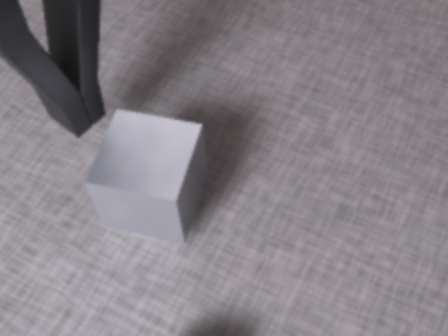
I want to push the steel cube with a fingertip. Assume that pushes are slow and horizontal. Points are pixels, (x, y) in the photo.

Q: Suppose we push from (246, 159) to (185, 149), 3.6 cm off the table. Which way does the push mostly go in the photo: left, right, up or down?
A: left

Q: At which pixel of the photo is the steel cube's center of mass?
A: (151, 177)

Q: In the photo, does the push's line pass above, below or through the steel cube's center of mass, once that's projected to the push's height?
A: Above it

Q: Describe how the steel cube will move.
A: It slides, and turns counterclockwise by about 15° (seen from above).
